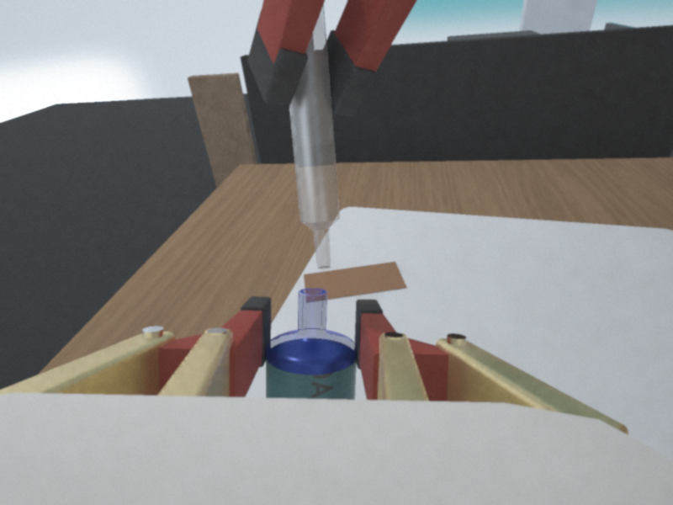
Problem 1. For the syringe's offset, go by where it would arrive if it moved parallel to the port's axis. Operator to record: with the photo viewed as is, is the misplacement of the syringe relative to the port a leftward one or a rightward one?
Rightward
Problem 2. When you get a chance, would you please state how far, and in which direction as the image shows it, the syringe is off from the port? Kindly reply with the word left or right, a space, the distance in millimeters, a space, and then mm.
right 3.6 mm
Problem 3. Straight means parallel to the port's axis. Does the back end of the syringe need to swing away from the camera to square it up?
Yes
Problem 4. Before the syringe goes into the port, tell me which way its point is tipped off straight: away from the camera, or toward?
Away
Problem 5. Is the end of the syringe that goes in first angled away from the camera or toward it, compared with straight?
away
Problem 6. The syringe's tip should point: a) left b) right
a
